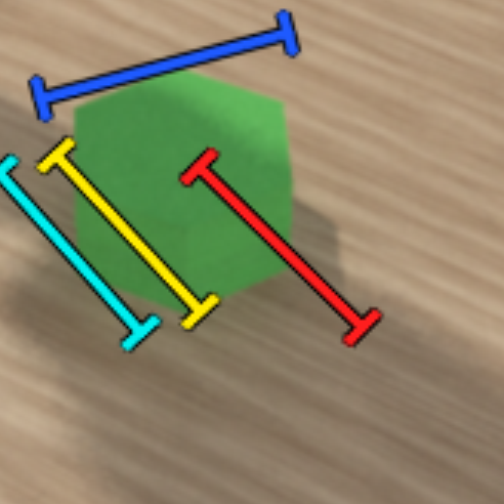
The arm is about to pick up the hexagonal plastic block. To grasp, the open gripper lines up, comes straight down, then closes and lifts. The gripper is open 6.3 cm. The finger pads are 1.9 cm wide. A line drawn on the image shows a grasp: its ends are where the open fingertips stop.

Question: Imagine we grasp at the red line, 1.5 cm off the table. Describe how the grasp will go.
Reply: A finger hits the hexagonal plastic block on the way in.
